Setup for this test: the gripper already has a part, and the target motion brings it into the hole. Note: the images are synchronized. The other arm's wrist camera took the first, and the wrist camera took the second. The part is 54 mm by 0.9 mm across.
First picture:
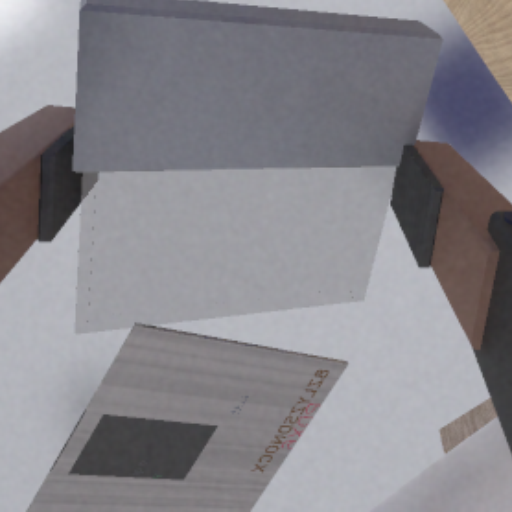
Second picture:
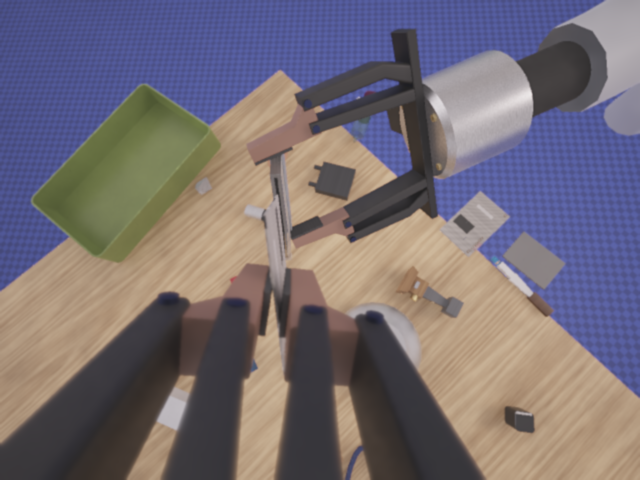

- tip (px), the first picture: (252, 344)
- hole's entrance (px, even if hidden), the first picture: (230, 306)
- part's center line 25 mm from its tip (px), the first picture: (199, 429)
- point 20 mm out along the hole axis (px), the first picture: (218, 378)
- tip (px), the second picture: (282, 241)
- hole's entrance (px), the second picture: (281, 221)
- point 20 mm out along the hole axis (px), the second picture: (281, 239)
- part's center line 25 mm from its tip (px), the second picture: (281, 252)
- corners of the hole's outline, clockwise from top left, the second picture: (274, 179), (277, 179), (287, 257), (285, 257)
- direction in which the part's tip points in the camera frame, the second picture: [-0.09, -0.21, 0.97]
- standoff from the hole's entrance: 12 mm
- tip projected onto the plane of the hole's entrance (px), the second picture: (282, 230)
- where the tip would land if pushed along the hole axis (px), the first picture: (260, 302)
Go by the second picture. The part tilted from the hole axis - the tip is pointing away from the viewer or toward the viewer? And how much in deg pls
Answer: 21° away
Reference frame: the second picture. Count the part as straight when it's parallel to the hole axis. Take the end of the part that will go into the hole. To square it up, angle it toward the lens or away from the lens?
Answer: Toward the lens
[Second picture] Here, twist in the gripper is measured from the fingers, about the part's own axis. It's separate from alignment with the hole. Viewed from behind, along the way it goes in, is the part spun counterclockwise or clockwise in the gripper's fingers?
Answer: counterclockwise
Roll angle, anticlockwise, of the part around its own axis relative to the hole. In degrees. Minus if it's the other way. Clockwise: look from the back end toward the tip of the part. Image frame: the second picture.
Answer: 0
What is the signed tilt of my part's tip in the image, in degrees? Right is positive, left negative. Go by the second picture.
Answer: 2°
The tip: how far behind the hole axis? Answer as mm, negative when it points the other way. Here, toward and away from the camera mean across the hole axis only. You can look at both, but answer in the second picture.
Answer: 7
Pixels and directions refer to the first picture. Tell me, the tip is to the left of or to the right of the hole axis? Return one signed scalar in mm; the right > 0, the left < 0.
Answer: 6
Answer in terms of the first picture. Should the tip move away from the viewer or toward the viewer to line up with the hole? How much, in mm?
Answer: 2 mm toward
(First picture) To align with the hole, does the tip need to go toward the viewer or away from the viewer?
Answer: toward
